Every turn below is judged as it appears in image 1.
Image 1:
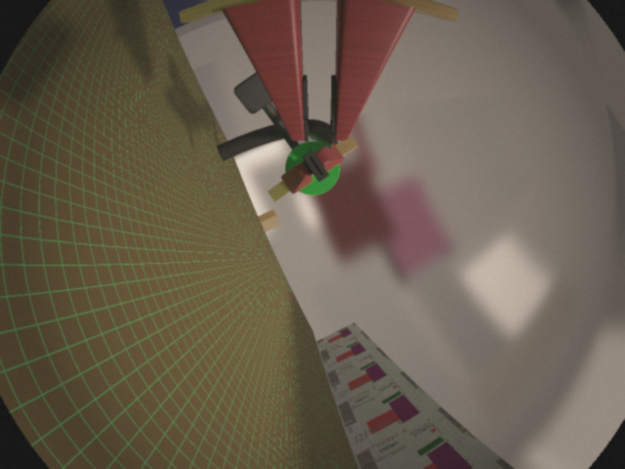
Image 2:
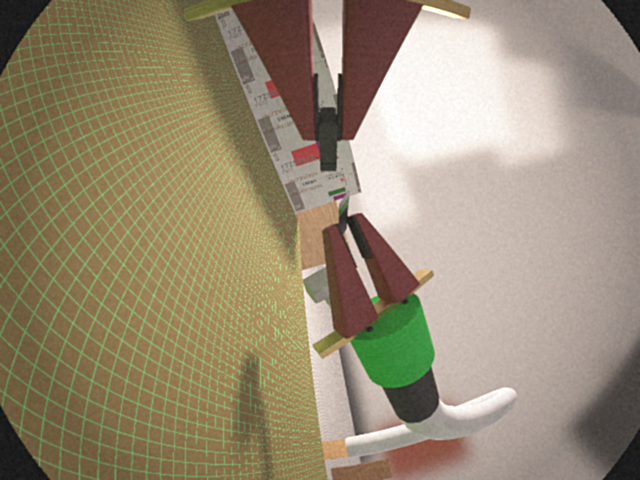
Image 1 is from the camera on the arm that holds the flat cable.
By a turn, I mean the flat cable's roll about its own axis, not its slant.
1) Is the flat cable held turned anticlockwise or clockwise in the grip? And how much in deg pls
29 degrees clockwise
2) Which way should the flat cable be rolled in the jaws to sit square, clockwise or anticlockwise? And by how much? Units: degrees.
29 degrees anticlockwise
